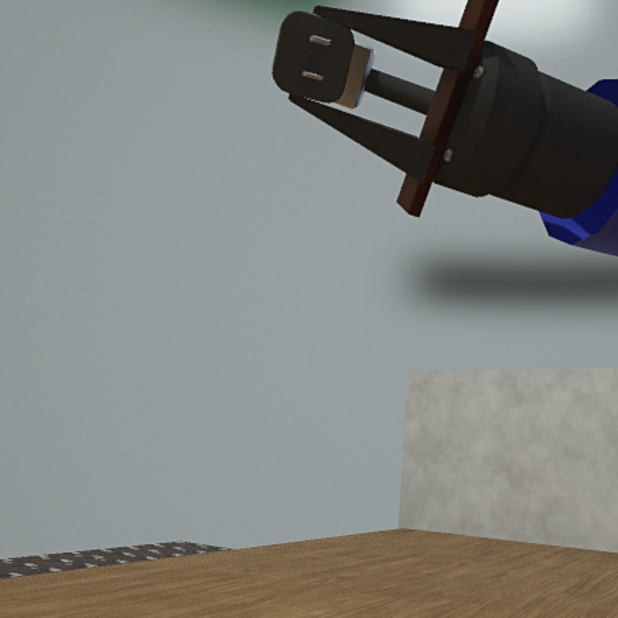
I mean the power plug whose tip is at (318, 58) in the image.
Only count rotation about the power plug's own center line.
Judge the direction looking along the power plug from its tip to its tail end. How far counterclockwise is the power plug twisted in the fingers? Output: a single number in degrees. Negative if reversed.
4.4

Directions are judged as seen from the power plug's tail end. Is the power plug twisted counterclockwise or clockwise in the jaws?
clockwise

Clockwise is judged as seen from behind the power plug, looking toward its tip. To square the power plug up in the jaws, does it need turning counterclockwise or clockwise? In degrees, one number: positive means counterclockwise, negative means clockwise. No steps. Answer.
4.4
